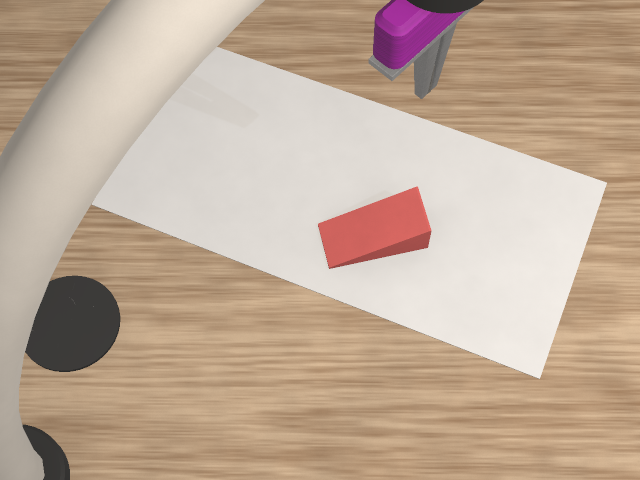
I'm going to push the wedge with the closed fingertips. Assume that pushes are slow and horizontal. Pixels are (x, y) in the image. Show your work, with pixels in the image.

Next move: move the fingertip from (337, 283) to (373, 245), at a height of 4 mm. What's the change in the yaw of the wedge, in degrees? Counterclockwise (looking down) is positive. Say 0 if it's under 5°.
Center of mass: (387, 227)
The line of the push goes through the center of mass.
The fingertip meets that side 54° from head-on, so it slides along it, and the force ends up left of the center of mass.
That turns it clockwise.
Answer: -19
